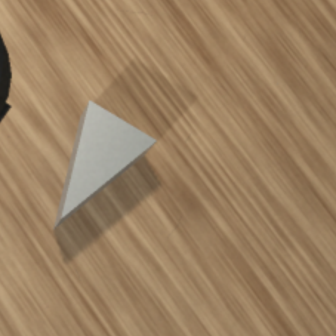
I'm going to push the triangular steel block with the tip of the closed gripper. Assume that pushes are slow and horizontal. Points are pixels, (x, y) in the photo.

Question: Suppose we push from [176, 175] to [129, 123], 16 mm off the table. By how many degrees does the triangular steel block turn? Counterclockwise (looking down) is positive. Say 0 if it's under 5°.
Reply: 37
